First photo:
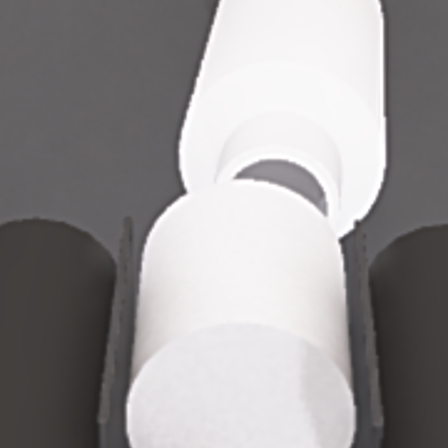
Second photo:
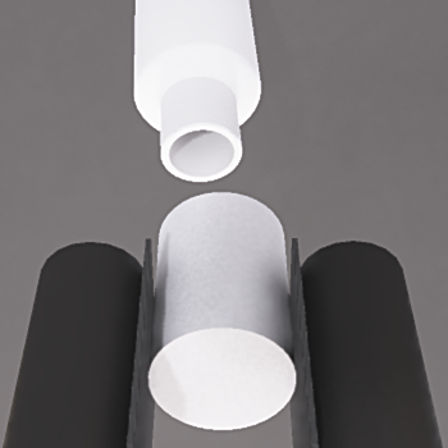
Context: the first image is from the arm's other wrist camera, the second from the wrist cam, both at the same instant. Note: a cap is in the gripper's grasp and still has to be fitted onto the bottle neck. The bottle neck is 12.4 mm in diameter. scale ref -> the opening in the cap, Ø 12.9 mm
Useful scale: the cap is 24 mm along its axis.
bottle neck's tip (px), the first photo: [275, 208]
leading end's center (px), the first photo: [242, 268]
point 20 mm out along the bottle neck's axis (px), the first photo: [263, 291]
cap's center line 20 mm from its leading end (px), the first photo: [241, 393]
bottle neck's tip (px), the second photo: [201, 153]
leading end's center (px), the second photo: [221, 239]
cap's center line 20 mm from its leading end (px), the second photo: [222, 354]
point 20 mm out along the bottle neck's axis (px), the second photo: [208, 258]
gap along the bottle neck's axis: 16.4 mm
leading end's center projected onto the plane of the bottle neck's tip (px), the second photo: [214, 155]
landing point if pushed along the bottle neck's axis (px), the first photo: [253, 202]
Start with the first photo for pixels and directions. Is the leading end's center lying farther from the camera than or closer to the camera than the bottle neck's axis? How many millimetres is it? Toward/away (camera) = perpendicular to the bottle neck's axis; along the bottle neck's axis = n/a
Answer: closer, 0.3 mm
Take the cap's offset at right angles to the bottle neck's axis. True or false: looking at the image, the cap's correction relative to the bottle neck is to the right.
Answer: True
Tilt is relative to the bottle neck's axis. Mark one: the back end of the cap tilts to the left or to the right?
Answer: right
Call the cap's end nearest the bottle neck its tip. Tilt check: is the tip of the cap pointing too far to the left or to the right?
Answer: left
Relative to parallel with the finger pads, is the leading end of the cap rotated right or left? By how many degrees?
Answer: 0°
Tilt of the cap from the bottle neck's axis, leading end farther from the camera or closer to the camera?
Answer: closer
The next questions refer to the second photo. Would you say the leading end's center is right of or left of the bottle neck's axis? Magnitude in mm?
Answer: right, 2.0 mm
